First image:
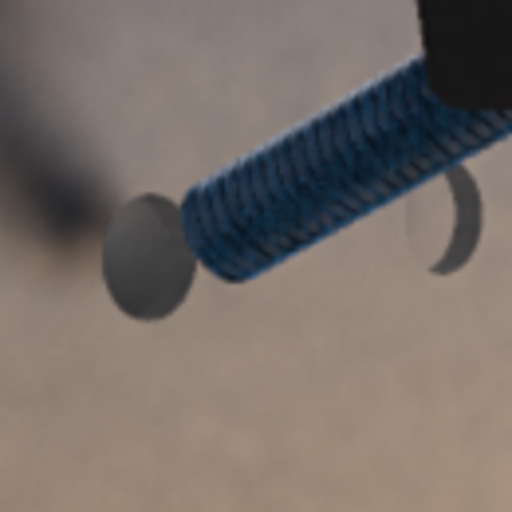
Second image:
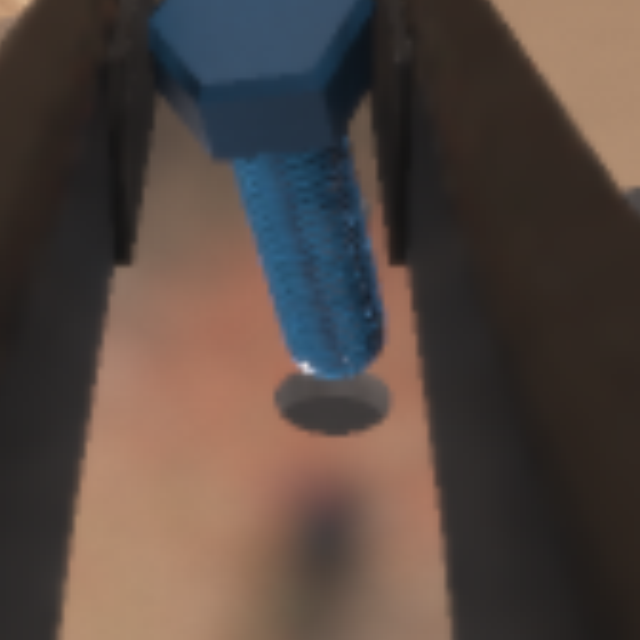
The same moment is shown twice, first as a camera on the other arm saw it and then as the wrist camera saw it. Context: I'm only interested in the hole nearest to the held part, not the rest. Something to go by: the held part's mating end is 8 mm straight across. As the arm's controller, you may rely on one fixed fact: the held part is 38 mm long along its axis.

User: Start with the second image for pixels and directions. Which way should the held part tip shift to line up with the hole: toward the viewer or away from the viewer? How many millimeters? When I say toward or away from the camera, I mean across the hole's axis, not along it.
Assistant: away, 1.9 mm
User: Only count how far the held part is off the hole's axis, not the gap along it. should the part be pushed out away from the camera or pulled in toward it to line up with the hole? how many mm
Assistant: pushed out away from the camera, 1.9 mm
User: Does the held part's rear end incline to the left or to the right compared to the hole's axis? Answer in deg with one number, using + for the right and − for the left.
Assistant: -8
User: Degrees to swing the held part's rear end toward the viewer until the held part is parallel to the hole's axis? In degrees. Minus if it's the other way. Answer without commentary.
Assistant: -25
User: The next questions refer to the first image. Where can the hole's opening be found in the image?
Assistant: [150, 258]
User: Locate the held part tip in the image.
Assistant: [217, 235]
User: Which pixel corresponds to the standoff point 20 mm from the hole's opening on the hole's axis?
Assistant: [348, 269]
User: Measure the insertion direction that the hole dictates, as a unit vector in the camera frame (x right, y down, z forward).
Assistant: [-0.71, -0.07, 0.70]
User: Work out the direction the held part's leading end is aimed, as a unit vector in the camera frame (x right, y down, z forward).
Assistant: [-0.73, 0.37, 0.58]
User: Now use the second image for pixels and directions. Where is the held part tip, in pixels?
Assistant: [336, 334]
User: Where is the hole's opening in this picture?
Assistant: [333, 398]
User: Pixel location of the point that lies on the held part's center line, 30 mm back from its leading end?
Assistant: [274, 89]
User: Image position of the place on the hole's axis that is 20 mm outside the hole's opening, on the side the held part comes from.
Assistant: [337, 176]
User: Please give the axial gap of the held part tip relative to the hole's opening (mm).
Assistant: 7.3 mm
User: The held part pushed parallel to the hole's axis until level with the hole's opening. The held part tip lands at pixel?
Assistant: [335, 413]
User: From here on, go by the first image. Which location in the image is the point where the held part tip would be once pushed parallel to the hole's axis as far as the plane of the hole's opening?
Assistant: [148, 231]
